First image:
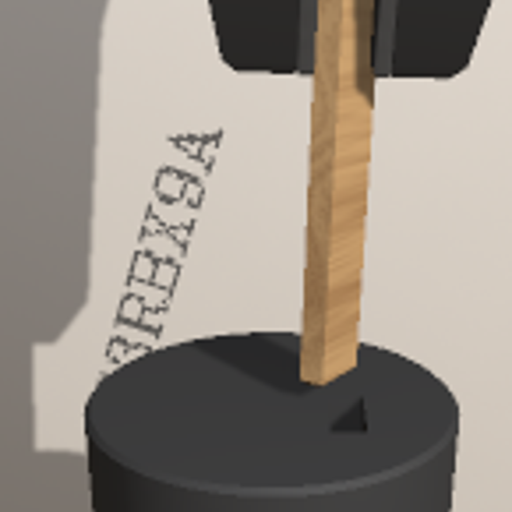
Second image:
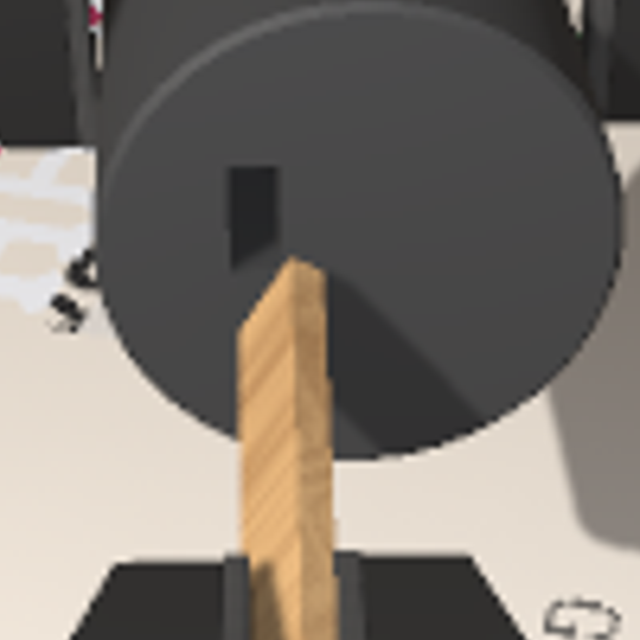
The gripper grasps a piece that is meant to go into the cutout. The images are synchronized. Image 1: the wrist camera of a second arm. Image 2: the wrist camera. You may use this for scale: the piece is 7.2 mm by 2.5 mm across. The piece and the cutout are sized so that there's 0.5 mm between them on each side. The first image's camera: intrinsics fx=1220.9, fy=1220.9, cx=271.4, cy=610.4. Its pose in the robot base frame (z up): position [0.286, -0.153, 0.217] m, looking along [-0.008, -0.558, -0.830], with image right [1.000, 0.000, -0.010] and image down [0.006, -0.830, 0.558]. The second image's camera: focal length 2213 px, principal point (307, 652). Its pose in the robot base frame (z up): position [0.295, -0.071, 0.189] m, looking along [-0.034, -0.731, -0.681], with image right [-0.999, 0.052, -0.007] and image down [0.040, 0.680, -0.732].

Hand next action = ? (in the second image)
Tilt the piece's back end 4° to the near side, pivoting on its tip. Turn it 31° counterclockwise, as seen from its back end. Move the piece 1 mm left and 5 mm to the near side. Then guide it straight in.

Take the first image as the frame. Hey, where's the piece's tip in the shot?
(328, 376)

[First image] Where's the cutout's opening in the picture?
(346, 414)

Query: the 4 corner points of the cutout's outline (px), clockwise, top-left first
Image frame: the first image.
(327, 396), (362, 396), (367, 432), (330, 432)

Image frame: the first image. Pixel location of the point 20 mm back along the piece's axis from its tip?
(339, 167)

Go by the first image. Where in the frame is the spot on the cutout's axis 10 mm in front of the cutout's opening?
(350, 315)

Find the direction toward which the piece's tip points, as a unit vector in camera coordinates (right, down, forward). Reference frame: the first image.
[-0.03, 0.87, 0.50]

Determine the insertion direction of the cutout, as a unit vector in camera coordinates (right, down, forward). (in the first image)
[0.00, 0.83, 0.57]

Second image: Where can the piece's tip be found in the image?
(281, 297)

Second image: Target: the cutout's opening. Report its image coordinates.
(254, 219)

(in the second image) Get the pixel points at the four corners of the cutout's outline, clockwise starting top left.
(225, 167), (278, 165), (281, 269), (230, 271)

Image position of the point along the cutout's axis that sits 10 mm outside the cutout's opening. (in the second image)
(259, 300)

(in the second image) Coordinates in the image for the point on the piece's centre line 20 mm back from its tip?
(285, 491)

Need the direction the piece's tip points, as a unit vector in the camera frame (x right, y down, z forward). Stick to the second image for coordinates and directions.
[-0.02, -0.73, 0.68]

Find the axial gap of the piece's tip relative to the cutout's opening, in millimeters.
2

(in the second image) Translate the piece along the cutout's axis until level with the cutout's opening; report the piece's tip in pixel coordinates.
(280, 284)

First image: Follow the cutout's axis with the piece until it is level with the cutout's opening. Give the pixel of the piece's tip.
(327, 390)

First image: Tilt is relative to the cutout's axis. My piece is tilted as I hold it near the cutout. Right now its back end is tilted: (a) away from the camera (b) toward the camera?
a

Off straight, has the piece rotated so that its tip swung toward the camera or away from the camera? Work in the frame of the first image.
Toward the camera

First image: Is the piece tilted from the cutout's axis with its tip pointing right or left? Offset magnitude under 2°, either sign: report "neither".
neither
